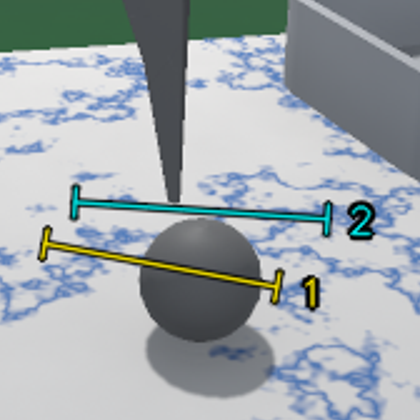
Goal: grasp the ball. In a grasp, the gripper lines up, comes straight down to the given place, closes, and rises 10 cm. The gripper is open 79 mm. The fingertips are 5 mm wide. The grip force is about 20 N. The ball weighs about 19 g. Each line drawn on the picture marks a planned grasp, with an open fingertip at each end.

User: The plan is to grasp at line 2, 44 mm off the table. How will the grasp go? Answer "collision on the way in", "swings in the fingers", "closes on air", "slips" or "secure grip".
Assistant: closes on air
